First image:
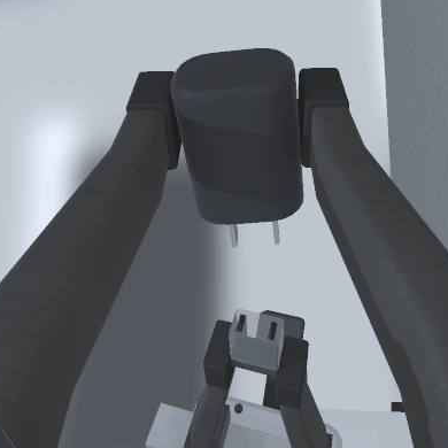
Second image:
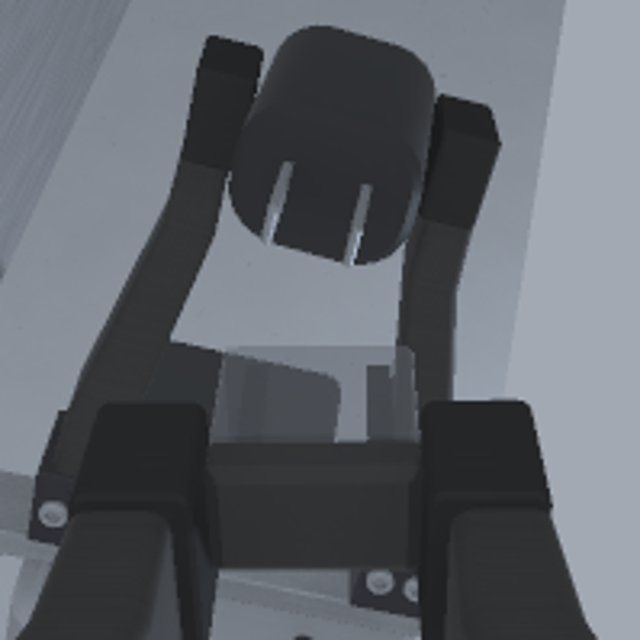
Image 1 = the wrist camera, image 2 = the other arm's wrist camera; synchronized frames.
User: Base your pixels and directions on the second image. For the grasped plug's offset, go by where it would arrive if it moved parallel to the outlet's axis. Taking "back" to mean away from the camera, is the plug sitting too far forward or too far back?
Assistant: too far back

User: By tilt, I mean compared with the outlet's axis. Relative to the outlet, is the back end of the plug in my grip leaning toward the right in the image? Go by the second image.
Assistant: Yes

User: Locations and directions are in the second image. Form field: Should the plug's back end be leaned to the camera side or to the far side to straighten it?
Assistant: The back end should be leaned 3° to the far side.

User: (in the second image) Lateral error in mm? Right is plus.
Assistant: -2.0 mm
